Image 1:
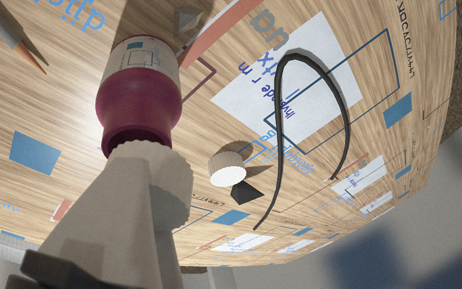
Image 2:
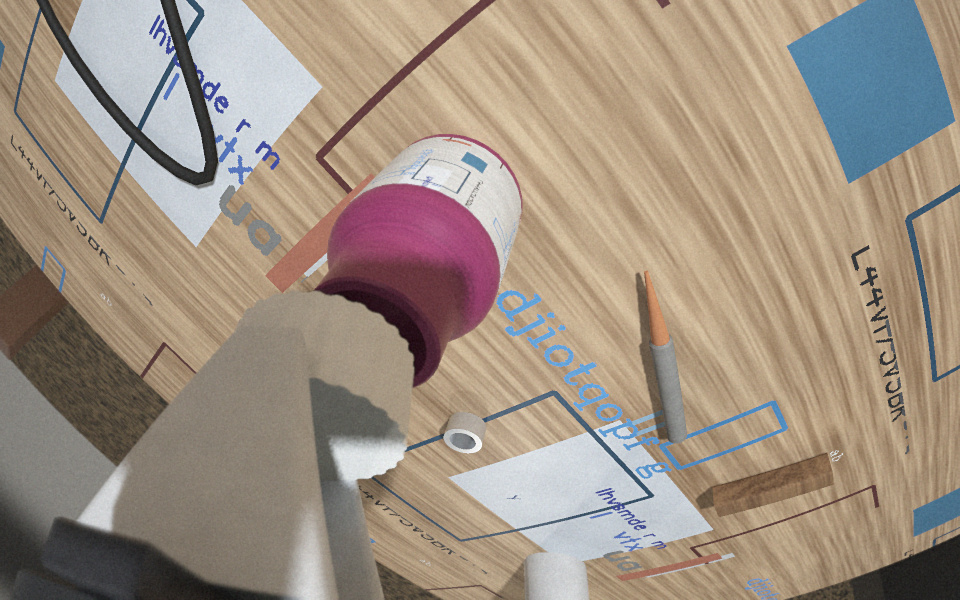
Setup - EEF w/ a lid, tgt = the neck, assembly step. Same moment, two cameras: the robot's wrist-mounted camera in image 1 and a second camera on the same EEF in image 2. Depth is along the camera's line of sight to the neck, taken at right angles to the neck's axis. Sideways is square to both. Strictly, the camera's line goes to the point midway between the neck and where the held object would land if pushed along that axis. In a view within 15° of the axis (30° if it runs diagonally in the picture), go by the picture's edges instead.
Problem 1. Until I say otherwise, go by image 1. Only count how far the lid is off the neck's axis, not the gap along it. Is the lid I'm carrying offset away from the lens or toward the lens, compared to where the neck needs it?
It's offset away from the lens.
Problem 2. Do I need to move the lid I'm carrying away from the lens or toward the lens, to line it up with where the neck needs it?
I need to move it toward the lens.
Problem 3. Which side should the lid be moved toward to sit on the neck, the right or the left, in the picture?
left
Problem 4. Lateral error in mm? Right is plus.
7.0 mm
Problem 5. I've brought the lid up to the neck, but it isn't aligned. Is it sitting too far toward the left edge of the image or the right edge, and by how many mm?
The right edge, 7.0 mm
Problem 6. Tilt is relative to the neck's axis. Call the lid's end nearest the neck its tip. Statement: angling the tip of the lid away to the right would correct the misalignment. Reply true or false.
false
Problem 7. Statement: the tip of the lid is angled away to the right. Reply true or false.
true
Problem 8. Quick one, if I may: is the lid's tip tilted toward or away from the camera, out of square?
Away
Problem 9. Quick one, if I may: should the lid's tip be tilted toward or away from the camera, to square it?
Toward
